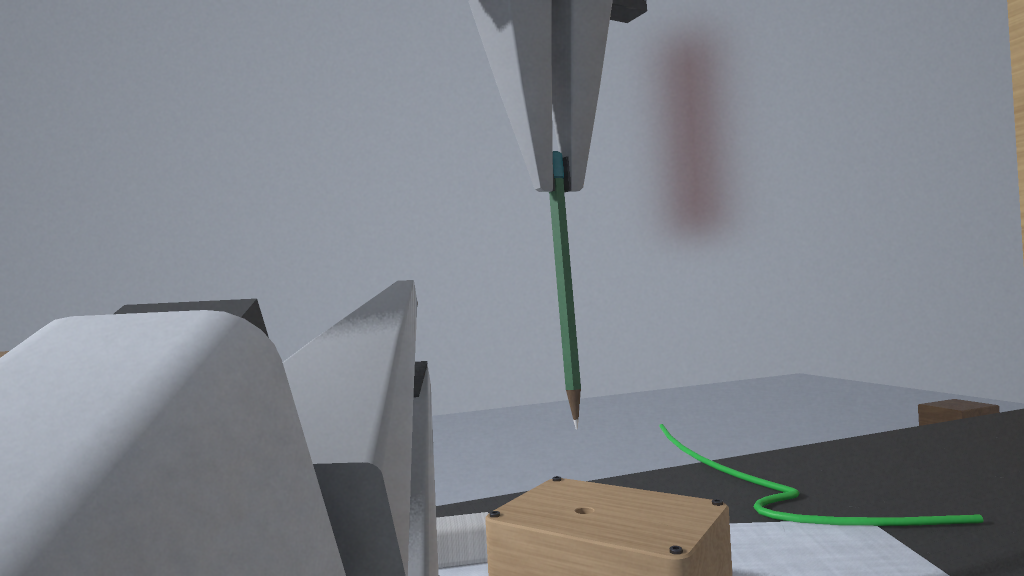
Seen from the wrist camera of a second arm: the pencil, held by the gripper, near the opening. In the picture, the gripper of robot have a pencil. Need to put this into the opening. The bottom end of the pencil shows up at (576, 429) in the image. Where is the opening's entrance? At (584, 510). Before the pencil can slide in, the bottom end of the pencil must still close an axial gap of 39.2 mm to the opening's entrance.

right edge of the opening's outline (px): (593, 510)
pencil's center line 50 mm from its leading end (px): (567, 322)
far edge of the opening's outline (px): (584, 507)
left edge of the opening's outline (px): (575, 510)
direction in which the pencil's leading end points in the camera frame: [0.08, 1.00, -0.06]
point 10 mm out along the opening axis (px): (583, 489)
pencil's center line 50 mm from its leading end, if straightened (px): (571, 322)
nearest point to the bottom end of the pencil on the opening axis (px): (580, 427)
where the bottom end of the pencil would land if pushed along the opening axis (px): (581, 513)
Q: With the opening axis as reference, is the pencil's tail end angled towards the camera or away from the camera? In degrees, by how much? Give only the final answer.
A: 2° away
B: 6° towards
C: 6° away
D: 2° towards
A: A
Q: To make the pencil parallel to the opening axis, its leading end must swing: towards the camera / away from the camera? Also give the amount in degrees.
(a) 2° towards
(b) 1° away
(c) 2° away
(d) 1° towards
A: c
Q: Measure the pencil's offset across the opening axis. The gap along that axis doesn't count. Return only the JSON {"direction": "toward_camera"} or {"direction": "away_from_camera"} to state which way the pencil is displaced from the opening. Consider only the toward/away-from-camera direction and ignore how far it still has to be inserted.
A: {"direction": "toward_camera"}
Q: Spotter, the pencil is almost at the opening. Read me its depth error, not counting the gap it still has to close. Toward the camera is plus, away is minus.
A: +3.7 mm
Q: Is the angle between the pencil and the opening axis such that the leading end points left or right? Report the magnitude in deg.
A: right, 2°
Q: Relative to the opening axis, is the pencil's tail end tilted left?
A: yes
